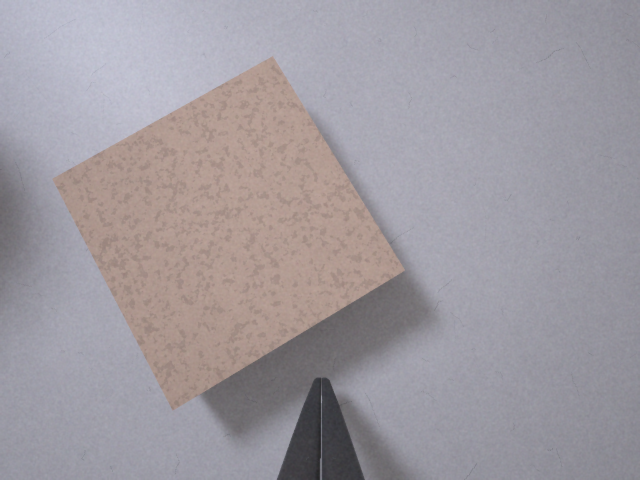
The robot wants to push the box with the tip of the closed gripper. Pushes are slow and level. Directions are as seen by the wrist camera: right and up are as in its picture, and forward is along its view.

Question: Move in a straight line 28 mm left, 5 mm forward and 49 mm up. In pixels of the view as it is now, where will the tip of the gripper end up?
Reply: (250, 254)

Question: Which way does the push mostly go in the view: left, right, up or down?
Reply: up

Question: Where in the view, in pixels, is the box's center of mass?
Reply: (233, 227)

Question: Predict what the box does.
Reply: It slides along with almost no turn.
